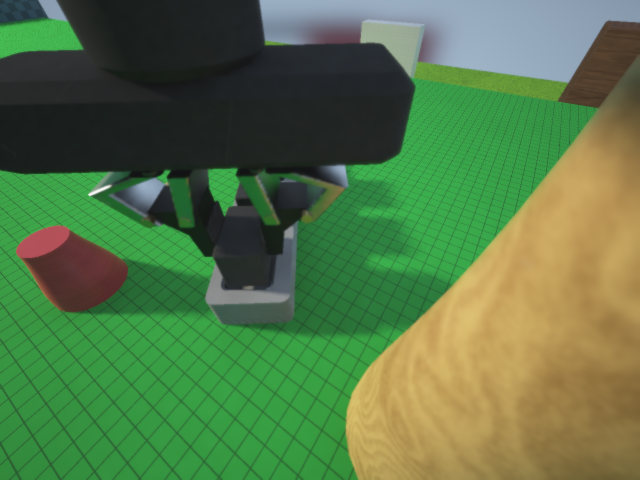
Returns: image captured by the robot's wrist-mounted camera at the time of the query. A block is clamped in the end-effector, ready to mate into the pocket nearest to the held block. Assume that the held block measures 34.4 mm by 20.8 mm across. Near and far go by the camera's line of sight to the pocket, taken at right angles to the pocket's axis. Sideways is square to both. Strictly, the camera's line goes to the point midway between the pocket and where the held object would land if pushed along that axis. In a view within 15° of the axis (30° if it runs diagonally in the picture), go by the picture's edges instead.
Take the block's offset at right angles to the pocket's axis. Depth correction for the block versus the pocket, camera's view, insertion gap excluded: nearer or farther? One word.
farther

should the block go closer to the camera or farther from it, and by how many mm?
farther from the camera, 1.2 mm

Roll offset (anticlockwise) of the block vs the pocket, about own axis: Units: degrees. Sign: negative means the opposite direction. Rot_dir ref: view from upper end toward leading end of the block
0

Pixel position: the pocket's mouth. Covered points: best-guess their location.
[251, 258]

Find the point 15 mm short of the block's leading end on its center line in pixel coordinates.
[246, 241]

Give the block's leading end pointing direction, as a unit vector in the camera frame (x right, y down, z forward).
[0.01, 0.68, 0.74]

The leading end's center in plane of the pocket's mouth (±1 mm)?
yes

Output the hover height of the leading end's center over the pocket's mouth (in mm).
0.2 mm

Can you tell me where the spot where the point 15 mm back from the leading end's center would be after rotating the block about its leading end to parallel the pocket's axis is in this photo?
[246, 241]

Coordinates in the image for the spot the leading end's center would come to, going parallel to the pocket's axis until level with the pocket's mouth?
[252, 260]

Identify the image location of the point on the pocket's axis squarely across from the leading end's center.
[251, 258]
